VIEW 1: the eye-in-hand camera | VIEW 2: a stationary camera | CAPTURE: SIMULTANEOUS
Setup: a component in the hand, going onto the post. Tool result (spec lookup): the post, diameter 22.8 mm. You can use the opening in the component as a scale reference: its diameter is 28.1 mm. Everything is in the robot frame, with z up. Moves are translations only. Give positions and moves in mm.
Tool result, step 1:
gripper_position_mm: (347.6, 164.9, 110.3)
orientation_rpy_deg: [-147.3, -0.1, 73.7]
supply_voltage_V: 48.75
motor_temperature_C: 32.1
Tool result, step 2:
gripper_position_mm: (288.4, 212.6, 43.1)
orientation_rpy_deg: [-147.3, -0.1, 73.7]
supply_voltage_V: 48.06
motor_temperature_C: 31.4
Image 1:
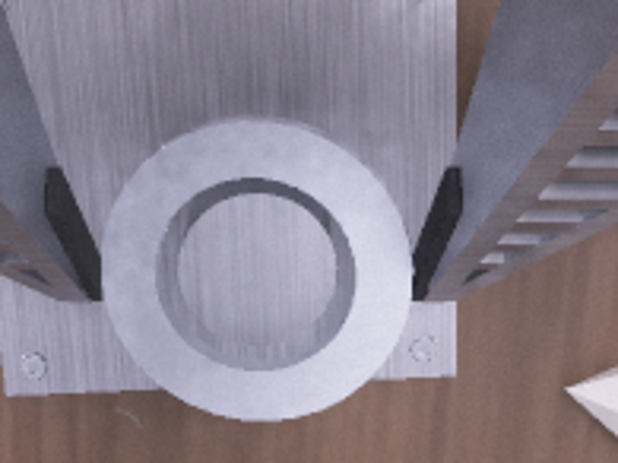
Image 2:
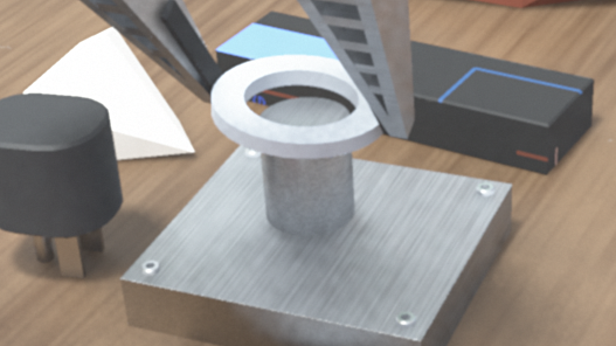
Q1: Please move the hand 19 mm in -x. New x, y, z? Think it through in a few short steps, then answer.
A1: Now at (288.4, 212.6, 43.1)
Move by (-19.0, 0.0, 0.0)
x: 288.4 - 19.0 = 269.4
y: 212.6 + 0.0 = 212.6
z: 43.1 + 0.0 = 43.1
=> (269.4, 212.6, 43.1)
